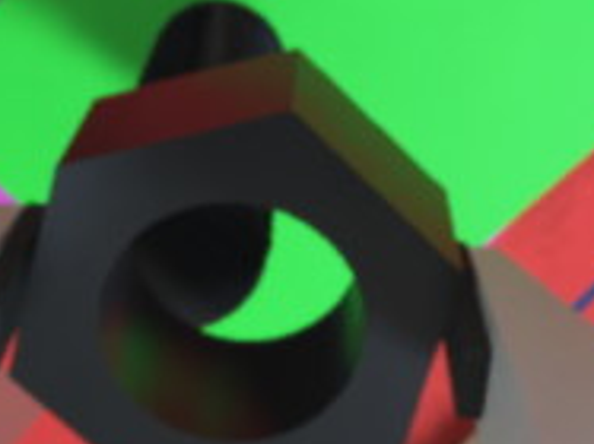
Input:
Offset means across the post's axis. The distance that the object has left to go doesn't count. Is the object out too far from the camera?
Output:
No

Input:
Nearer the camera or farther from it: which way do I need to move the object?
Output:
Farther from it.

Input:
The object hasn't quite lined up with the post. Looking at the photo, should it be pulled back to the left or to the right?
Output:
It should be pulled back to the left.

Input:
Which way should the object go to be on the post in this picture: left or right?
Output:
left

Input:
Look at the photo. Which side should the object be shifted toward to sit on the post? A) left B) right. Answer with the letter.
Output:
A
